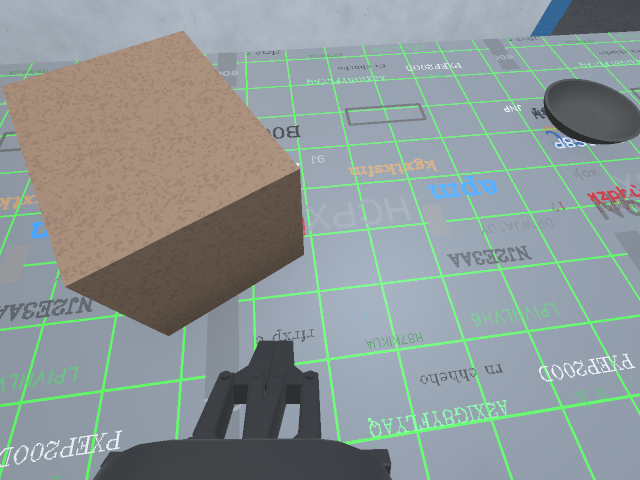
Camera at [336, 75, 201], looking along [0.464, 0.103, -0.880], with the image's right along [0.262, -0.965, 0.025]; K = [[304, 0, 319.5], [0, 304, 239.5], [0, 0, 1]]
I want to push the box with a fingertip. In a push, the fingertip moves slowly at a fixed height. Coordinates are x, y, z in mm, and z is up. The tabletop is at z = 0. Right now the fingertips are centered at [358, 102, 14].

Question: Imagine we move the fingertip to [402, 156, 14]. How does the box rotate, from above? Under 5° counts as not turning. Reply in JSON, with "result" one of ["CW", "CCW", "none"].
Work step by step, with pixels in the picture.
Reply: The push goes from [276, 348] to [221, 259].
In the picture, it goes mostly up.
The center of mass is at [175, 183]. Projected to the push's height, it's at [193, 211].
The push's line passes through the center of mass.
Pushing up, through the center of mass, slides it with almost no turn.
Answer: {"result": "none"}

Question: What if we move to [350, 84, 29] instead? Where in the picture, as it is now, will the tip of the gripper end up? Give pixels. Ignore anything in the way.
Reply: [300, 368]

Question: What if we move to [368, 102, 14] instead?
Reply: [282, 330]

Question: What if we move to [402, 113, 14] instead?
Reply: [283, 275]

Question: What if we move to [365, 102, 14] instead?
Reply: [280, 336]
